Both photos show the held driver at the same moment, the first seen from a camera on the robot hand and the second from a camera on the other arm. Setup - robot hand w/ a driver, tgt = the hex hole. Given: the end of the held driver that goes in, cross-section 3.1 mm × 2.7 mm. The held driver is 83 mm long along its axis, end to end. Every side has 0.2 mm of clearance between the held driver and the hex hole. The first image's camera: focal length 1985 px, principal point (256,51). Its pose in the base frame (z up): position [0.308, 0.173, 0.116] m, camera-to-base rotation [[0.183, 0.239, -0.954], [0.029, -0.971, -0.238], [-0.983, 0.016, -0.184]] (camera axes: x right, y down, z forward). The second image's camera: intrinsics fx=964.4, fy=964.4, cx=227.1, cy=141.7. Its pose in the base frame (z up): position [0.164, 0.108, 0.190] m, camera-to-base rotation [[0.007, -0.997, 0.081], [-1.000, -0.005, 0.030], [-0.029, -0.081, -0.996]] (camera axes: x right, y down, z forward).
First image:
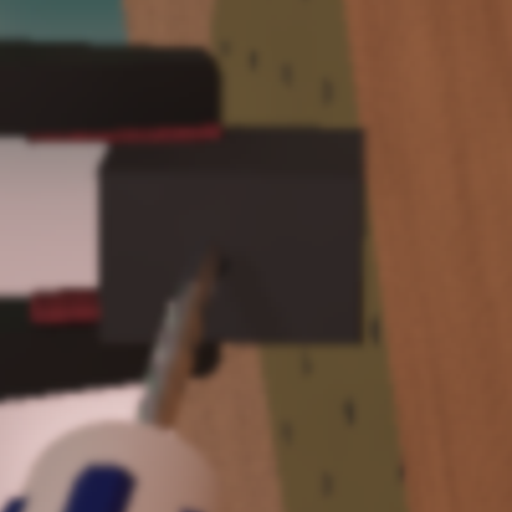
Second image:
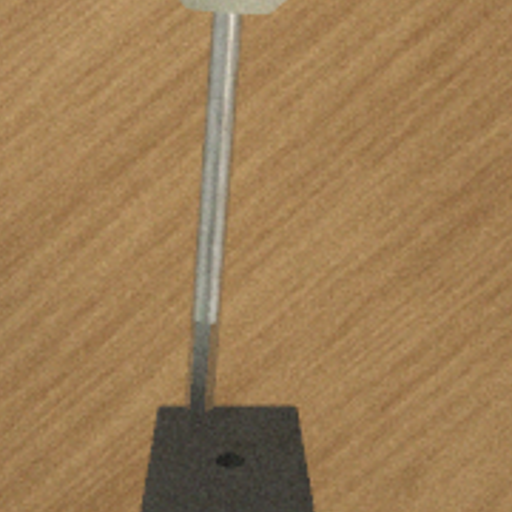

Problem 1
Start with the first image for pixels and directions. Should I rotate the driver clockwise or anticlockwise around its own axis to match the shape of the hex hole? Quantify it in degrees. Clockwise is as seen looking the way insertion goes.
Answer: Hard to tell from this view: somewhere between 29 degrees clockwise and 7 degrees anticlockwise. I'd look again from closer, or from another side.
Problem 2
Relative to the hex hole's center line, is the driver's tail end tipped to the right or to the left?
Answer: left
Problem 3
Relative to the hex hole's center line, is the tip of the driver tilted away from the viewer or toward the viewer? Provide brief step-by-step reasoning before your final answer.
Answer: Tip at (208,251)
30 mm back along its center line: (156,413)
If it were straight, that would be at (178,386)
The difference has a component of 31.2 px away from the viewer
At about 12.53 px/mm, that's 31.2 / 12.53 = 2.5 mm
Its tail end leans asin(2.5 / 30) = 5° that way, so its tip points toward the viewer
Answer: toward
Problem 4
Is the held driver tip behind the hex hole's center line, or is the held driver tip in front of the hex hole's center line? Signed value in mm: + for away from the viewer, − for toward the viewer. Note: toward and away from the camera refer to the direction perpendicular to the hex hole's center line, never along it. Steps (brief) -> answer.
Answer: The first image: tip at (208,251), hex hole at (210,263)
The second image: tip at (199,407), hex hole at (230,460)
Let g be the gap along the axis, d the offset away from the first image's camera, and s the offset to the right in the first image
s ≈ -0.4 mm
In the first image it looks -1.0 mm out along the axis: 0.35 g + 0.94 d = -1.0
In the second image it looks 5.3 mm out along the axis: 0.89 g - 0.09 d + 0.44 s = 5.3
Solving: g = 5.8 mm, d = -3.2 mm
Answer: -3.2
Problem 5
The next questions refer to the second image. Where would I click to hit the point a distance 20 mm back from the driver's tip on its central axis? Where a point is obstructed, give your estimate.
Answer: (212,223)
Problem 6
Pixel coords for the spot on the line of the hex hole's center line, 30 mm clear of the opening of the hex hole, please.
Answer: (230,179)
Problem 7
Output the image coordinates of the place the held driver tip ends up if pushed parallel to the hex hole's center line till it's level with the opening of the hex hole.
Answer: (199,459)
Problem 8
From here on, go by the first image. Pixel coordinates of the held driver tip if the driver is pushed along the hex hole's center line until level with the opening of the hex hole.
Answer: (212,229)
